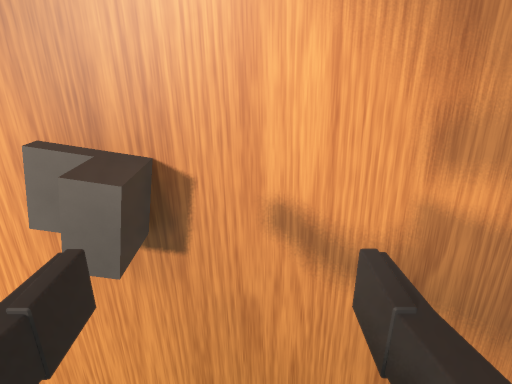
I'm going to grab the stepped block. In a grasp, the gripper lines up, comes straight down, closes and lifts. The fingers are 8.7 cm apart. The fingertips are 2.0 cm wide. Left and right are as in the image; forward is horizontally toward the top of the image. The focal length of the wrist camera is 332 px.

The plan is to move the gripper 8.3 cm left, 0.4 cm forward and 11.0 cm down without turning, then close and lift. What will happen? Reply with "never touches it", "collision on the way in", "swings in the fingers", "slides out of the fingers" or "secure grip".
secure grip
